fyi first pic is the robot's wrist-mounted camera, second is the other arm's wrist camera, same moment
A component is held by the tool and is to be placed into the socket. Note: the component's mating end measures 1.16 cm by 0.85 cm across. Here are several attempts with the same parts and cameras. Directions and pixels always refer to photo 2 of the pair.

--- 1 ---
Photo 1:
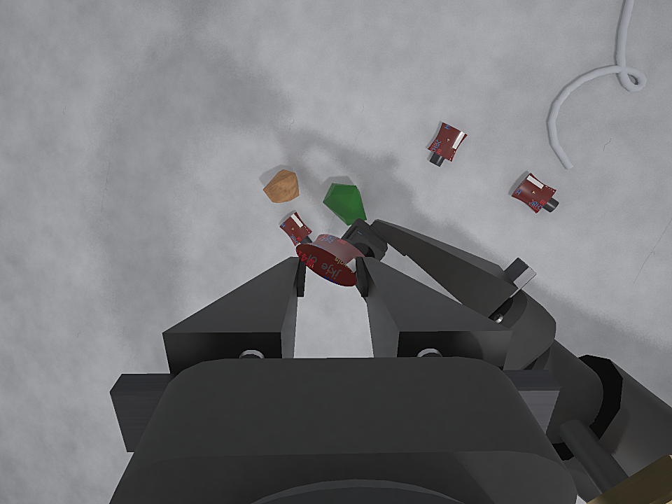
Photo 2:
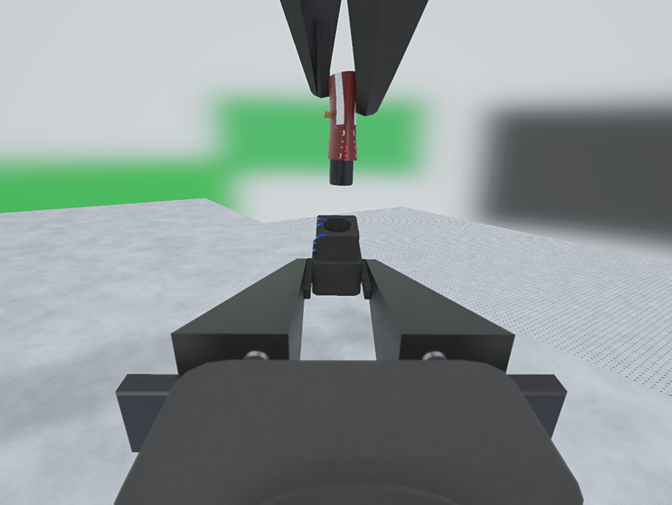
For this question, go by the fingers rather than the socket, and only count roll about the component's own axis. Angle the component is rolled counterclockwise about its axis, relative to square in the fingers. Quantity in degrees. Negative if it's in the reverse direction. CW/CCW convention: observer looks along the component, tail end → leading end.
-28
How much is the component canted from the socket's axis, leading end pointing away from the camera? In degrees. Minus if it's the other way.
-12
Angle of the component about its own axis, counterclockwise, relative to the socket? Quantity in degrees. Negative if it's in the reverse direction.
10
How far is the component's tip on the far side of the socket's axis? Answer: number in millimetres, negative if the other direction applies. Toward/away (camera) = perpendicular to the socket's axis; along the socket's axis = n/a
9.1
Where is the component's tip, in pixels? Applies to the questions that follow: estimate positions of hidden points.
(340, 184)
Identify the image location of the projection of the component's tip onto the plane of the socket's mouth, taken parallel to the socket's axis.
(340, 214)
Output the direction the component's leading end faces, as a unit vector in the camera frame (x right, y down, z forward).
[-0.02, 0.96, 0.28]

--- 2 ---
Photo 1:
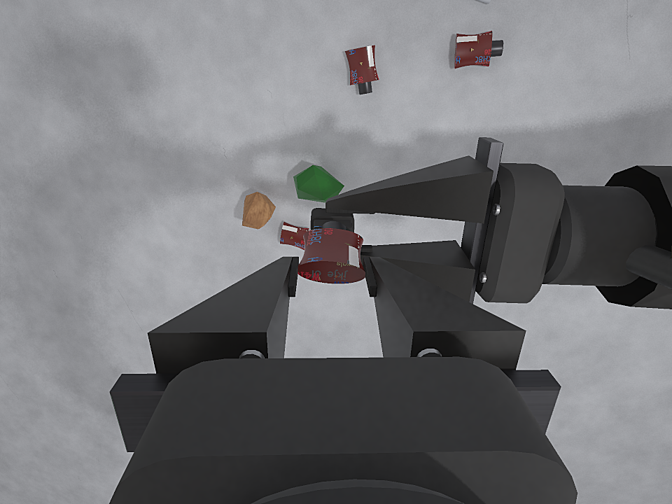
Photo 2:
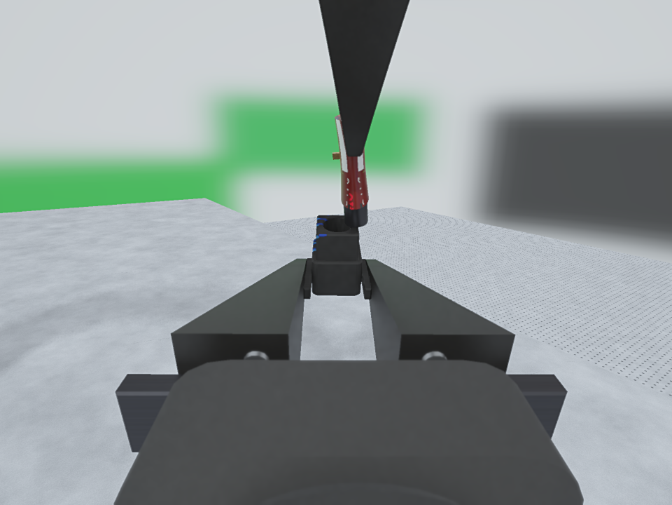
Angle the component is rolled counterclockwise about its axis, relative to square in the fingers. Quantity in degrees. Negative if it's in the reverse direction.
-3
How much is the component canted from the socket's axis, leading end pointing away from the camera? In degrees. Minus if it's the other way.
-3
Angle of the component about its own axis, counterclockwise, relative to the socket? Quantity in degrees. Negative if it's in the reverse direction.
-3
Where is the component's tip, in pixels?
(356, 222)
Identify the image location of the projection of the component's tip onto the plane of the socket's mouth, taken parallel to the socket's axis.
(356, 224)
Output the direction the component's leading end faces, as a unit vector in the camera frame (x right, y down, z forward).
[0.08, 0.91, 0.41]

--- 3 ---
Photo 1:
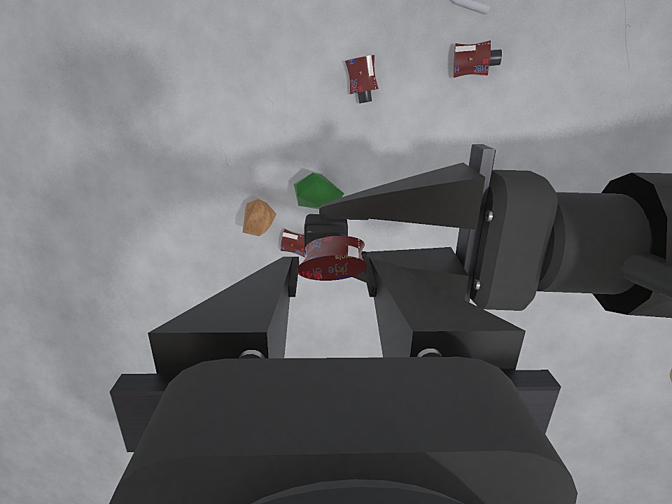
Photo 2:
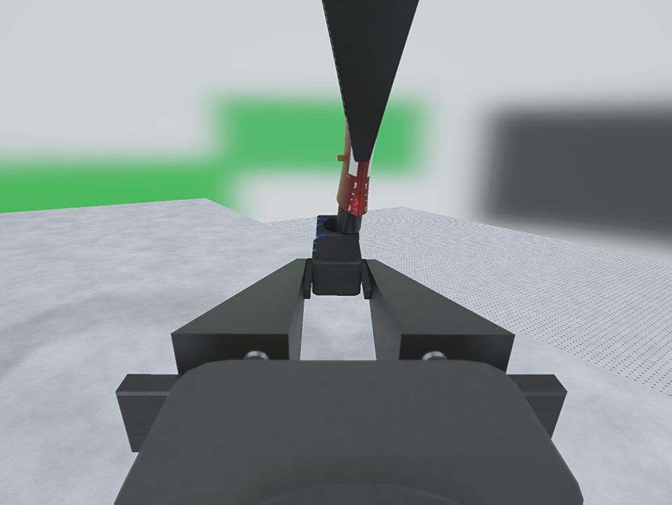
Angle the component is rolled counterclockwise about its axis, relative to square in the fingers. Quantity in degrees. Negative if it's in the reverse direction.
6
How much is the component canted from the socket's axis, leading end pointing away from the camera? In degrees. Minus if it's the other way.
-4
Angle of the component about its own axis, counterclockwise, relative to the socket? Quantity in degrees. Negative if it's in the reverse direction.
7
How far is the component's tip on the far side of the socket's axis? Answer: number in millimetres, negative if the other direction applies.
-4.3
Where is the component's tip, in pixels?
(348, 227)
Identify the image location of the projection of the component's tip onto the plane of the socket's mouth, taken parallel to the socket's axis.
(348, 229)
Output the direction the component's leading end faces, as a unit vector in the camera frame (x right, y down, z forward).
[-0.11, 0.91, 0.40]

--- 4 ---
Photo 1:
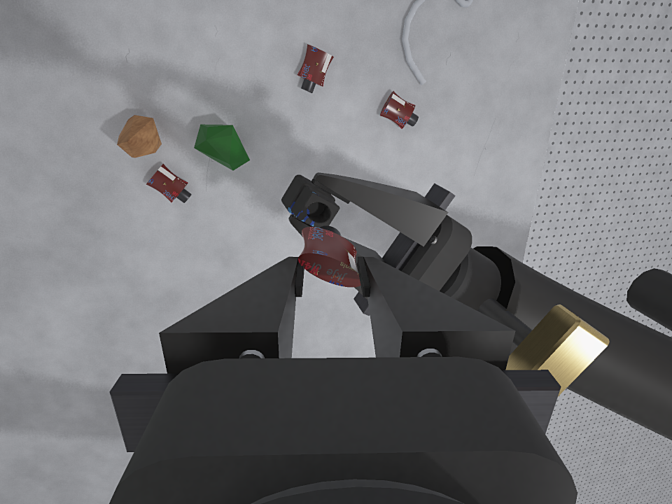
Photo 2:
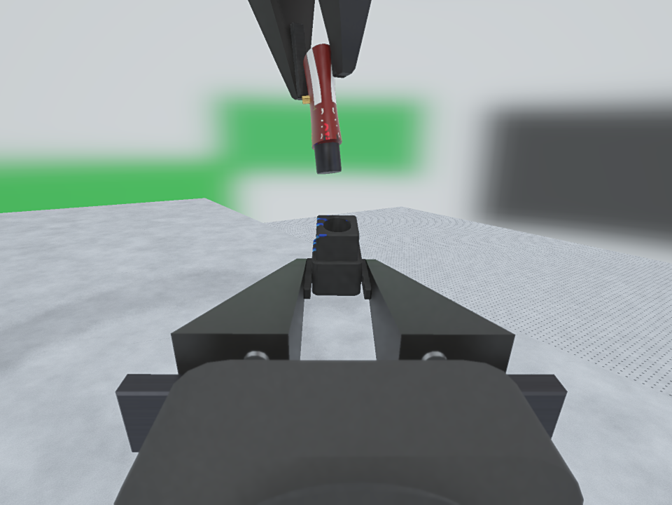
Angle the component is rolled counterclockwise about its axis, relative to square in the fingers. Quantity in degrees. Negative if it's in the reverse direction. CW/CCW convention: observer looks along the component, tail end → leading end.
-25
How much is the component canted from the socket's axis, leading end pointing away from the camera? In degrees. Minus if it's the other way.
-20
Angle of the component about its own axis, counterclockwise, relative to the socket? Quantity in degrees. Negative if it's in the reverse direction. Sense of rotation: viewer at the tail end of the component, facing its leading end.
8
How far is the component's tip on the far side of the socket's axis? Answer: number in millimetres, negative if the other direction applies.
0.0
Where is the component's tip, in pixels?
(329, 172)
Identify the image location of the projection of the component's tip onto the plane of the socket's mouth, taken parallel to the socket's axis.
(328, 224)
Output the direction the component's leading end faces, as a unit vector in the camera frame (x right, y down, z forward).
[0.09, 0.99, 0.14]

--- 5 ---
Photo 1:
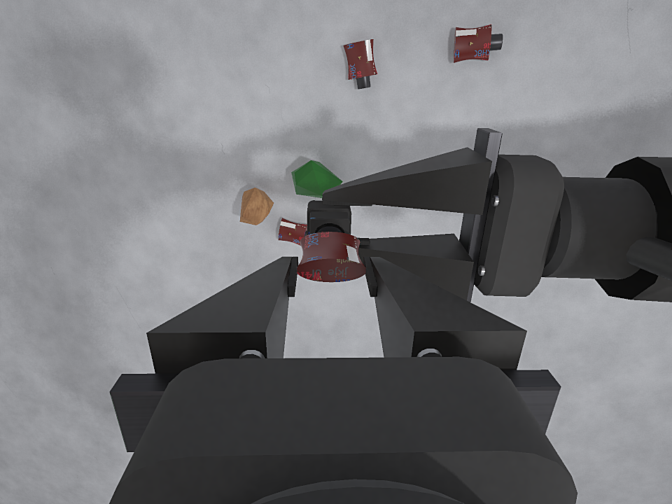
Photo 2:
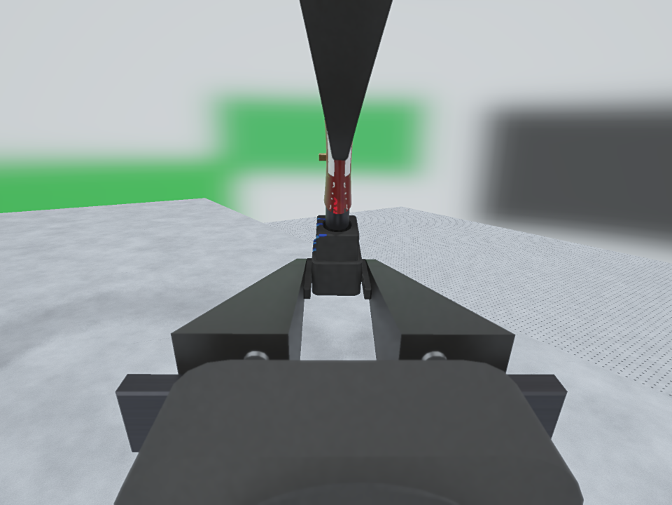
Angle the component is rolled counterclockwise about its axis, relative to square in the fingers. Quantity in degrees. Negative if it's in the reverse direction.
0
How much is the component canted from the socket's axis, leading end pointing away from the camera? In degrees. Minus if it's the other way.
0
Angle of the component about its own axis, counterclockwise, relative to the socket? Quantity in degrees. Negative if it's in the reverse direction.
0
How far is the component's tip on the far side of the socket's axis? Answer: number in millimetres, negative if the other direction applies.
0.0
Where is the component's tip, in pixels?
(337, 223)
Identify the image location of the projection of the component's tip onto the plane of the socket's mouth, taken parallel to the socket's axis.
(337, 224)
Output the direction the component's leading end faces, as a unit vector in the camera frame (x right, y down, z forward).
[-0.02, 0.89, 0.46]

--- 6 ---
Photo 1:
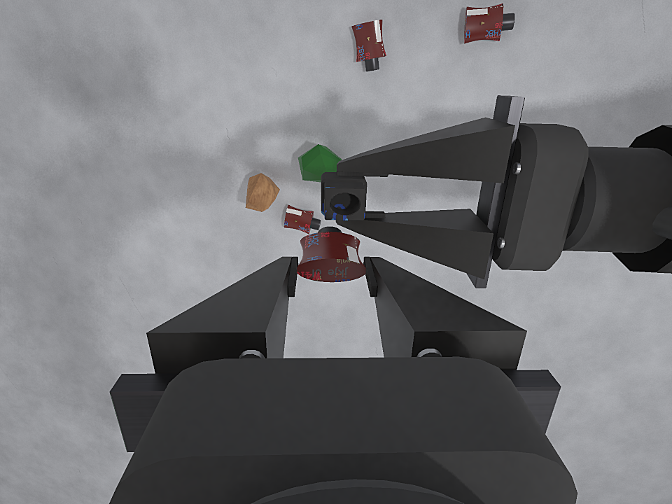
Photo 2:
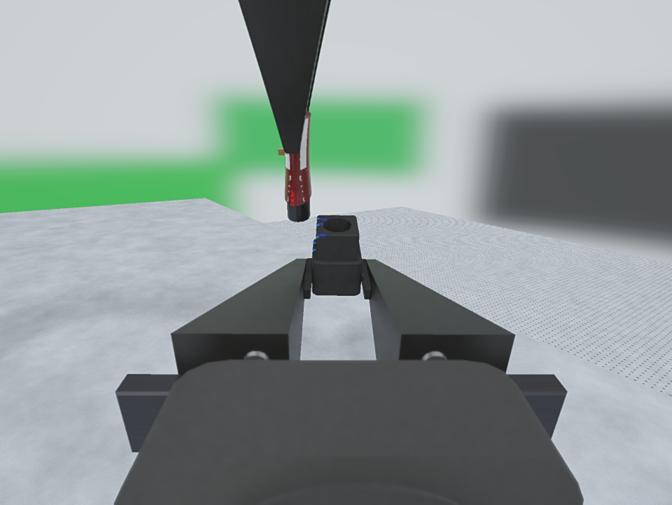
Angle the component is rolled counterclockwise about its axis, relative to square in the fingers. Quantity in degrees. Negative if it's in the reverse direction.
0
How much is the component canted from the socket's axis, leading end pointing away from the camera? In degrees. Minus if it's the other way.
0
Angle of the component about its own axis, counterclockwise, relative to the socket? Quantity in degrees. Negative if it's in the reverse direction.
0
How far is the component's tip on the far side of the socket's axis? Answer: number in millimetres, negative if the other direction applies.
6.8
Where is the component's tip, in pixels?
(298, 216)
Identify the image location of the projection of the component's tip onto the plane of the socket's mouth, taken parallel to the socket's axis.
(298, 216)
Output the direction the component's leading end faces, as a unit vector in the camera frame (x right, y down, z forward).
[-0.02, 0.89, 0.46]
